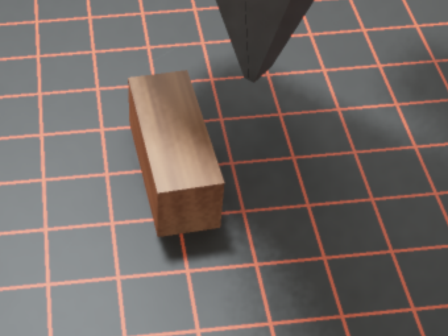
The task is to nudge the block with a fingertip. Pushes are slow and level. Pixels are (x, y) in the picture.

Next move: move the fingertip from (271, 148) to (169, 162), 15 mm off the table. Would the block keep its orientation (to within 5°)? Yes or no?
No

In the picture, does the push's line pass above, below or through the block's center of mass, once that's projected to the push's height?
Below it

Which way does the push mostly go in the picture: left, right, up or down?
left
